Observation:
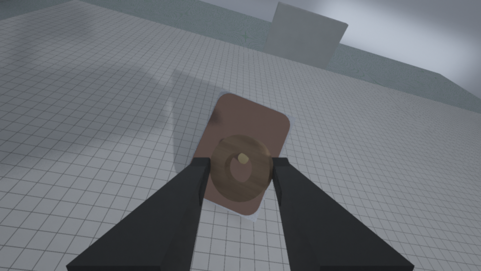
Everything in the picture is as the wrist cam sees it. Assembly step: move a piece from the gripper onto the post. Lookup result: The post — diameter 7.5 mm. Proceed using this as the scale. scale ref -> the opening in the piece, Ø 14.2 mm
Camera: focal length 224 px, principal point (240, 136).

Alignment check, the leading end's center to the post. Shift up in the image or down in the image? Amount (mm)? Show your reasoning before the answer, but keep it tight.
Leading end at (242, 167), post at (243, 158)
Gap along the axis ≈ 47.9 mm
Pushed straight on, it lands at (243, 167)
Its miss has a component of 9.3 px down in the image
Scale that way ≈ 1.45 px/mm
Offset = 9.3 / 1.45 = 6.4 mm
Answer: up, 6.4 mm
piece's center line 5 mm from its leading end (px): (238, 167)
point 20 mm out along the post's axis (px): (243, 156)
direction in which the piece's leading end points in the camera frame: [0.44, 0.08, 0.90]
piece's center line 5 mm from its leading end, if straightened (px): (242, 167)
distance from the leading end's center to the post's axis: 6.4 mm
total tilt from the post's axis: 25 deg
